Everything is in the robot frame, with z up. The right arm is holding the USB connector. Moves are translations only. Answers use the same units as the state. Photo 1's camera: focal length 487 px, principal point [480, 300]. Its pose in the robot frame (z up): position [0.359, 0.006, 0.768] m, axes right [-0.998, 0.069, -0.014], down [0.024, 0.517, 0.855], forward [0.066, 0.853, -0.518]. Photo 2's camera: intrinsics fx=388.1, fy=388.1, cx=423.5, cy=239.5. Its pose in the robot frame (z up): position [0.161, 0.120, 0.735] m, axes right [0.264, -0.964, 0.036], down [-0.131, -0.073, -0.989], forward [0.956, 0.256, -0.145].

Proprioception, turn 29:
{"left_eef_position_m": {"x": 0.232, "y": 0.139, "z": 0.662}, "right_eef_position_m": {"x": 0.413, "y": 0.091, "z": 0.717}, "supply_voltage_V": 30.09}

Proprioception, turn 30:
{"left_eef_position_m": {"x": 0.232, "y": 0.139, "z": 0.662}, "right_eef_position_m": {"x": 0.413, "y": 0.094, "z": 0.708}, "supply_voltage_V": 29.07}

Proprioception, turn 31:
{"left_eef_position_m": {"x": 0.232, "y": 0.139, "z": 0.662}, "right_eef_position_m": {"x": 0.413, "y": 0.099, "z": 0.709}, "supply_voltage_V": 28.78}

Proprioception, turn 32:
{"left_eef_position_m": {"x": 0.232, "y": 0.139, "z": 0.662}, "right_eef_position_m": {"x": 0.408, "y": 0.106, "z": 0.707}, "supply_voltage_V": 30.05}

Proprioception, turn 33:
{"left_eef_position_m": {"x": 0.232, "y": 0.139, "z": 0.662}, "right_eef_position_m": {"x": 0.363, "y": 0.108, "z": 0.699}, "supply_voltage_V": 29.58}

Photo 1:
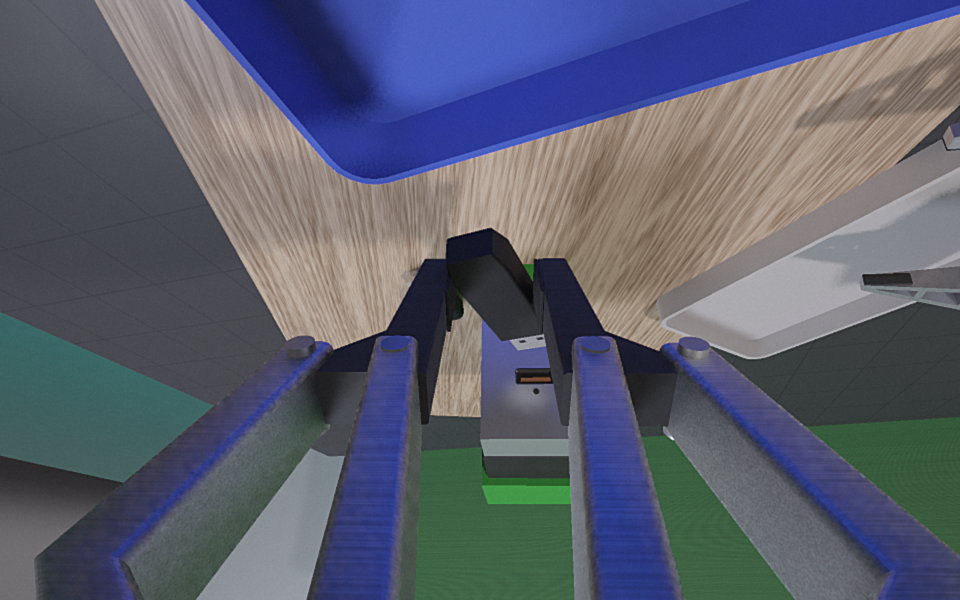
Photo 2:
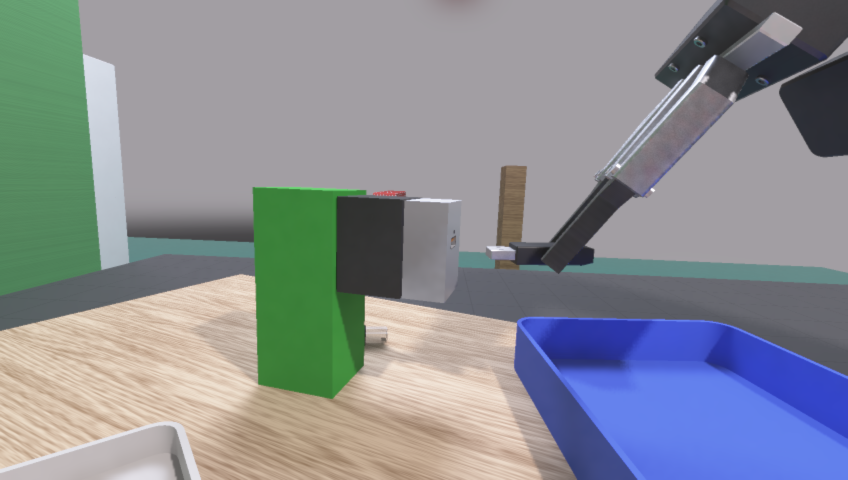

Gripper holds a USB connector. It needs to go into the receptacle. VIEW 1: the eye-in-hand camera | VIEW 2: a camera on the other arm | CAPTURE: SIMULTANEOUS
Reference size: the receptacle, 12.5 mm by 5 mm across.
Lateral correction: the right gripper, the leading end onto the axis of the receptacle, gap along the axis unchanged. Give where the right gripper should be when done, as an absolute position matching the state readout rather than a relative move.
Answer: {"x": 0.363, "y": 0.108, "z": 0.703}
